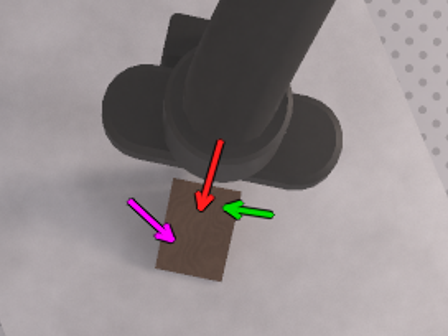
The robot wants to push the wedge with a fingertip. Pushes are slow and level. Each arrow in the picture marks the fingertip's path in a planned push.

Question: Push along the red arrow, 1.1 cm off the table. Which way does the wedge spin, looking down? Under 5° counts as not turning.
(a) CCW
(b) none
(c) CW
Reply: b
